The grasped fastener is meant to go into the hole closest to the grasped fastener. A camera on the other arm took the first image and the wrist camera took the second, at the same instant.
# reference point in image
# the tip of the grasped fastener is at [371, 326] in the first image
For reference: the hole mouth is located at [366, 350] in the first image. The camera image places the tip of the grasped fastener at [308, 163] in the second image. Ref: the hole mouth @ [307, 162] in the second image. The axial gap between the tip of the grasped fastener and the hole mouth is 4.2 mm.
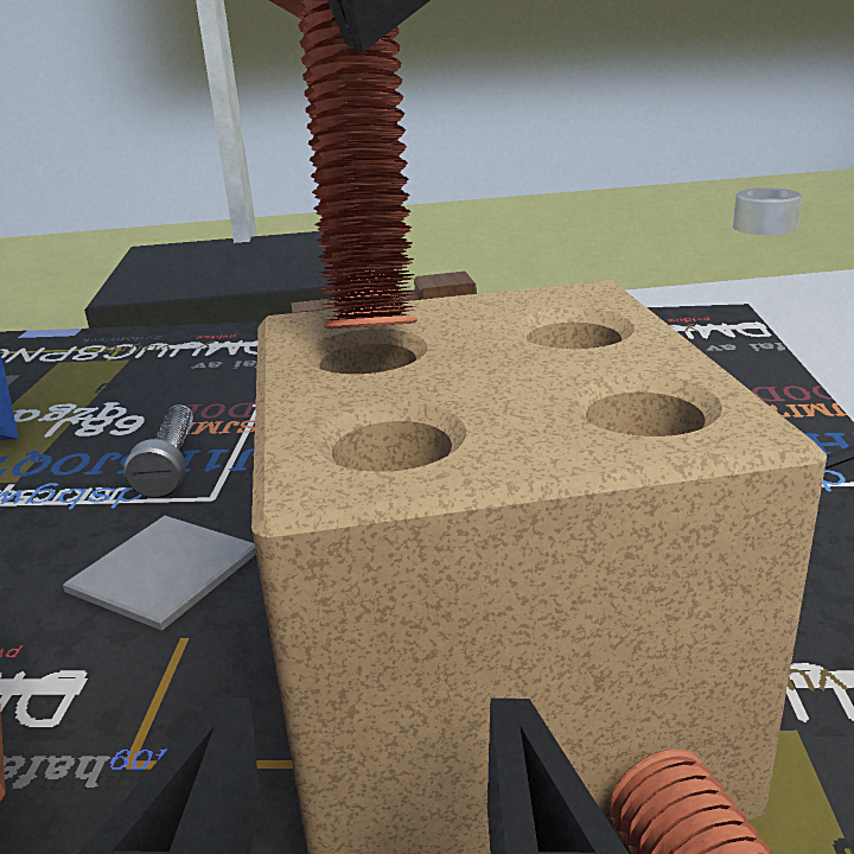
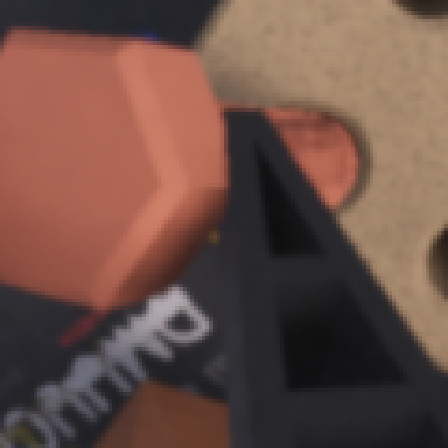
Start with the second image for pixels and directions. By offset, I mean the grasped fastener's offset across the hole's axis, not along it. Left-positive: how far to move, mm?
0.6 mm

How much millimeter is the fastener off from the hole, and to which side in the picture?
0.6 mm to the right

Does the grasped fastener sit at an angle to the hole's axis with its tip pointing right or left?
Right

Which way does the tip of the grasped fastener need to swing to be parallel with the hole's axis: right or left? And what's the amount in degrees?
15 degrees left

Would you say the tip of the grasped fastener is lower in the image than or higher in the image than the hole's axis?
Higher

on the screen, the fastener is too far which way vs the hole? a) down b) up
b

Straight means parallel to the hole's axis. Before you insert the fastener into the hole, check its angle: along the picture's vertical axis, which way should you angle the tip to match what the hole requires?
Up

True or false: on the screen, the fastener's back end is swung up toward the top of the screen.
True
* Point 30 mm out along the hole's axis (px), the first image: [349, 165]
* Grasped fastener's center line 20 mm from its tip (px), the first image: [361, 202]
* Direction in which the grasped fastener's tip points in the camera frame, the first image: [0.07, 0.99, 0.12]
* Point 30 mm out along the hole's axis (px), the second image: [280, 217]
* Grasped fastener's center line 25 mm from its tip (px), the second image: [237, 165]
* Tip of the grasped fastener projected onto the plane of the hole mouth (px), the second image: [311, 157]
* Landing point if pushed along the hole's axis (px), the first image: [373, 349]
